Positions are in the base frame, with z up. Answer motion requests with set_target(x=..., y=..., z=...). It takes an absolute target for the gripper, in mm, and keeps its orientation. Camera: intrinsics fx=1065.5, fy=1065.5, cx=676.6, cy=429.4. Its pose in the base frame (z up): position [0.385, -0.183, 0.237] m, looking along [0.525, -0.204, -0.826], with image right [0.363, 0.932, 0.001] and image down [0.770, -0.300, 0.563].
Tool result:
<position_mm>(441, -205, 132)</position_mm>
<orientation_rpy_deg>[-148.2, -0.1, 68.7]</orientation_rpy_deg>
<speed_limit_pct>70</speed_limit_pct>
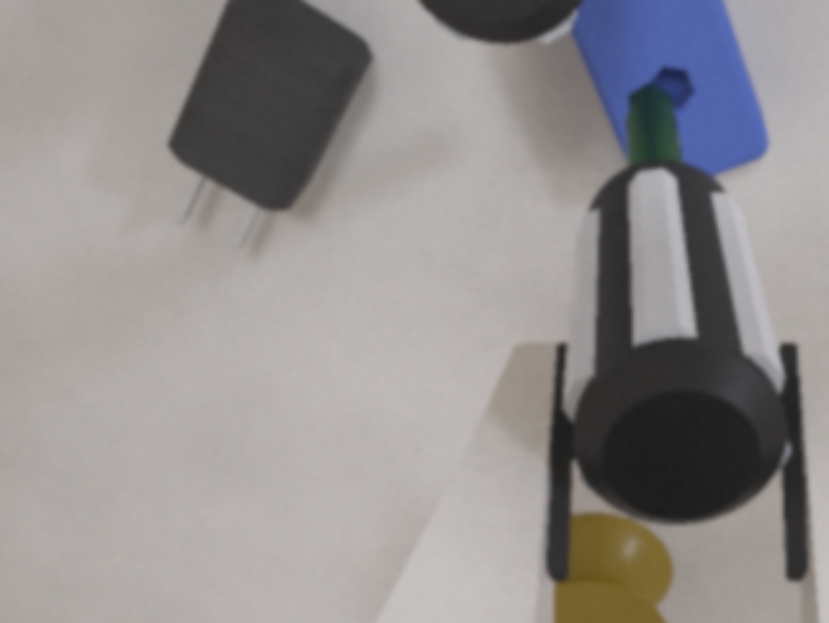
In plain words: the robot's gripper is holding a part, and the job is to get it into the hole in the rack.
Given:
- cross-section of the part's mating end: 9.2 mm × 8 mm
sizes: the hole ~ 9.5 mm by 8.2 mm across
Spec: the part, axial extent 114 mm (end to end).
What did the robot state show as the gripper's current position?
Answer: (441, -205, 132)
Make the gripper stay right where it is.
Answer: set_target(x=441, y=-205, z=132)
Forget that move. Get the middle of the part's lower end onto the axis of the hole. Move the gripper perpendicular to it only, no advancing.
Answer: set_target(x=445, y=-202, z=132)
